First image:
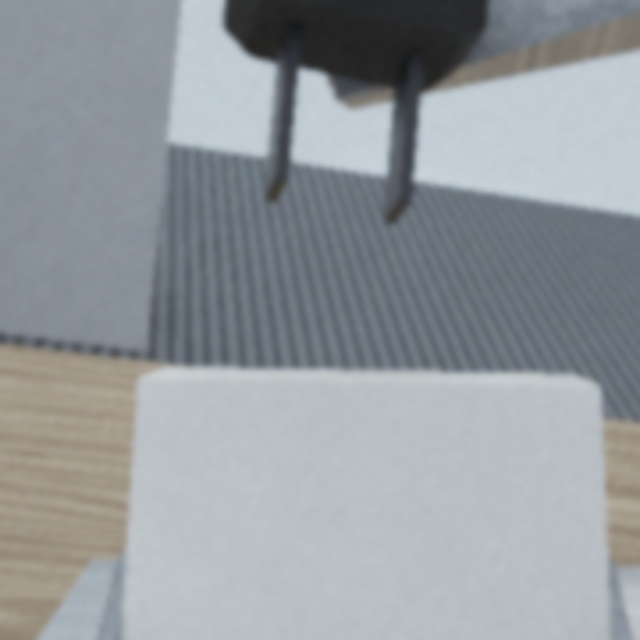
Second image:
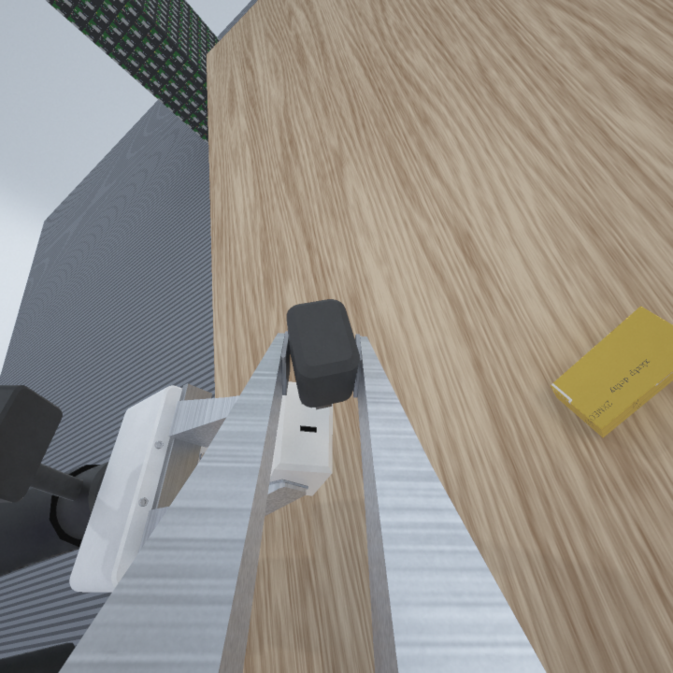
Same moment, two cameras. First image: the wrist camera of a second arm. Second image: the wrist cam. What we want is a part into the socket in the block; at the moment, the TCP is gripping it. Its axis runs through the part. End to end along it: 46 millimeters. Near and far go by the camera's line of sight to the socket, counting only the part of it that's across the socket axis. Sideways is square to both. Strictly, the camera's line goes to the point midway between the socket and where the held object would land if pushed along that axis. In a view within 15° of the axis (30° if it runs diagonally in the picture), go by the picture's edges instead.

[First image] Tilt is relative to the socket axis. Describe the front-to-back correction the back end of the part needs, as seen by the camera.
Leaning away from the camera
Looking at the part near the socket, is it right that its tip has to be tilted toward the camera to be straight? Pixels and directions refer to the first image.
Yes
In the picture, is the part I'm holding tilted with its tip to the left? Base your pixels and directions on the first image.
Yes
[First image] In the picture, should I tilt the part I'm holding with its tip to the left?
No
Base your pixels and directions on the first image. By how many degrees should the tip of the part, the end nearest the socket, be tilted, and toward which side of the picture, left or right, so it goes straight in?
4° to the right
